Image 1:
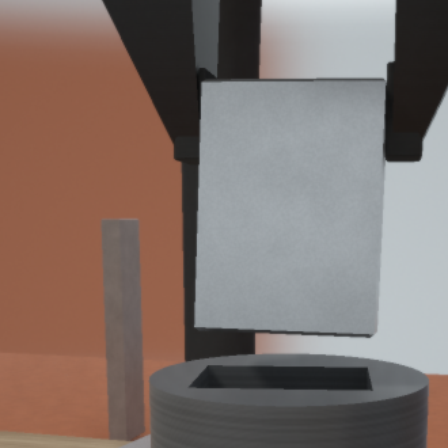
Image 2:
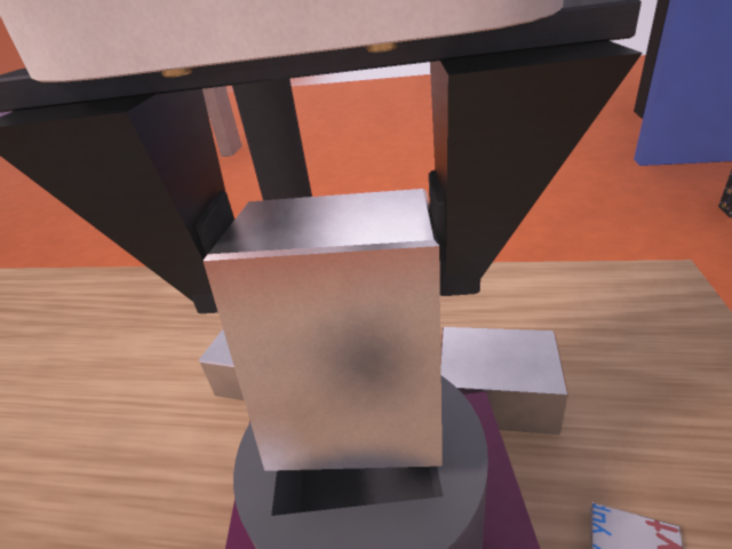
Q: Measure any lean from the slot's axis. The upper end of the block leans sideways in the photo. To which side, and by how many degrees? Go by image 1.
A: Right, 2°
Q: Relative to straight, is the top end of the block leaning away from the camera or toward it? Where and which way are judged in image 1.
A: It leans 6 degrees away from the camera.
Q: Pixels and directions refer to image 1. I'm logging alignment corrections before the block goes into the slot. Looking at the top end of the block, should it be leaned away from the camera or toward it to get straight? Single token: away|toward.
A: toward
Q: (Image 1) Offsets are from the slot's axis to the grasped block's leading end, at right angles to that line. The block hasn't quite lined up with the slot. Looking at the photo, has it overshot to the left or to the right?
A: It has overshot to the right.
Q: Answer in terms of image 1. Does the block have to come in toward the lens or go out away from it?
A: in
